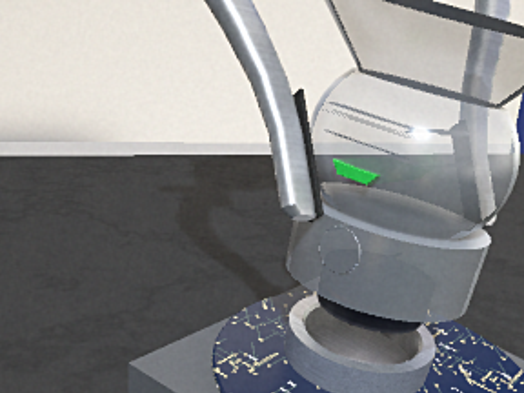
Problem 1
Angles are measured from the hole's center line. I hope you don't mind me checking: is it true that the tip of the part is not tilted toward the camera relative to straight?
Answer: No
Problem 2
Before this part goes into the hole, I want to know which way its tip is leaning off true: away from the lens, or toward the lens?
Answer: Toward the lens
